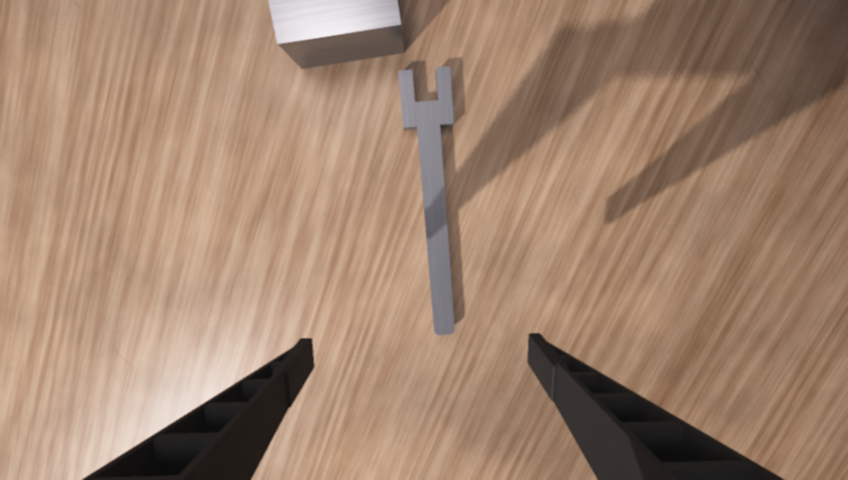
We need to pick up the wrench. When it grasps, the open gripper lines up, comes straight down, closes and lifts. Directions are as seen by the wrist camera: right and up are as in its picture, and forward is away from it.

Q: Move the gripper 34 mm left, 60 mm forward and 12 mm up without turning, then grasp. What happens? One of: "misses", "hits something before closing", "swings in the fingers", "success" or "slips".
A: hits something before closing

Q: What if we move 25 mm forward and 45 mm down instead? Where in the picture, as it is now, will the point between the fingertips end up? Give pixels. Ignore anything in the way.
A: (421, 413)

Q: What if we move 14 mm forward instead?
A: (422, 340)

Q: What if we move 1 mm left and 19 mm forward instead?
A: (419, 337)

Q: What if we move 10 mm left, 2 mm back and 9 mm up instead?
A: (400, 333)

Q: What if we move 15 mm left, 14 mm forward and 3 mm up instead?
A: (393, 335)

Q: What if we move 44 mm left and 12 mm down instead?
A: (328, 376)

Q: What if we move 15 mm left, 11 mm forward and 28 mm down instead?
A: (391, 397)

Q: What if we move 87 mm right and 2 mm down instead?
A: (606, 354)
